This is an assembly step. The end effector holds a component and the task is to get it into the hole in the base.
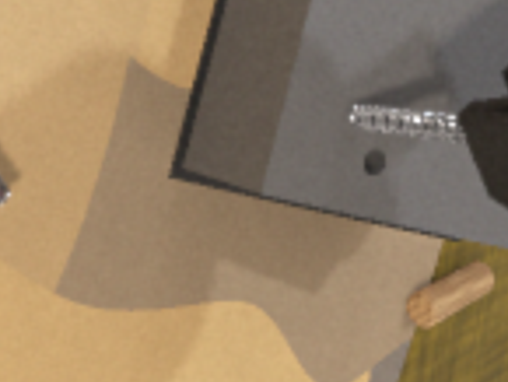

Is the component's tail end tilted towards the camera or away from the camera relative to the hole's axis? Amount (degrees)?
Away, 10°
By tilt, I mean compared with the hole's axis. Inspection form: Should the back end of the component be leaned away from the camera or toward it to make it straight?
The back end should be leaned 10° toward the camera.
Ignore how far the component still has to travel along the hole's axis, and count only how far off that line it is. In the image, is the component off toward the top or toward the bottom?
Top
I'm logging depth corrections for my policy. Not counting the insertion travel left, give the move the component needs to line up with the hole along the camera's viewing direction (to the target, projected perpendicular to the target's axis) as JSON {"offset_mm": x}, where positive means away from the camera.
{"offset_mm": 6.7}
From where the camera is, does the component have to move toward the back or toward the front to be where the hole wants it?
back
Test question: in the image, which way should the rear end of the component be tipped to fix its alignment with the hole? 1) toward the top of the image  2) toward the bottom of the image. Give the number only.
2
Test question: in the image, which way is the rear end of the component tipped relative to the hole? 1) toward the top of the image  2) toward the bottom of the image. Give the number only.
1
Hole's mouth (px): x=374, y=162
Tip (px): x=358, y=116
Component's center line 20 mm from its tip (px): x=458, y=128
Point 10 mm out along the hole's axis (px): x=413, y=171
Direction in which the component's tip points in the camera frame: [-0.69, -0.07, 0.72]
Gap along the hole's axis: 2.0 mm
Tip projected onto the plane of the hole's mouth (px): x=351, y=115
